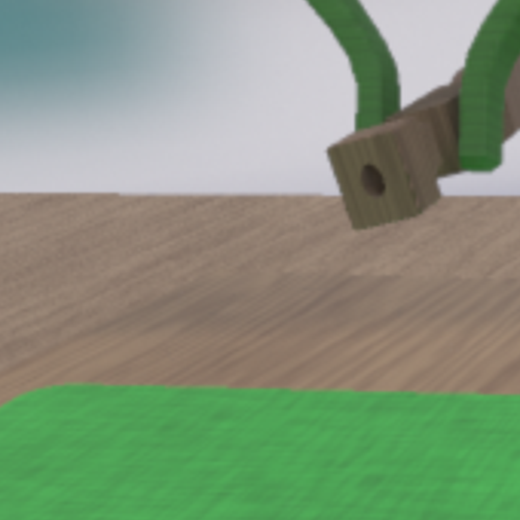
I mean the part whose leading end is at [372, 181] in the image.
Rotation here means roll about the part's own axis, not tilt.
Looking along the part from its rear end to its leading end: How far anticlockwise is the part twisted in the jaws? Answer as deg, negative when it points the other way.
-13.4
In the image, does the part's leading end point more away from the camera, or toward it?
toward
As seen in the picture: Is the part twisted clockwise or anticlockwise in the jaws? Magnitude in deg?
13.4° anticlockwise
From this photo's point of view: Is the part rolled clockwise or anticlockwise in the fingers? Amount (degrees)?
13.4° anticlockwise
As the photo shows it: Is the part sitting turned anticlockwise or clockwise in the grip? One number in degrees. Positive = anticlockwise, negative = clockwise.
13.4
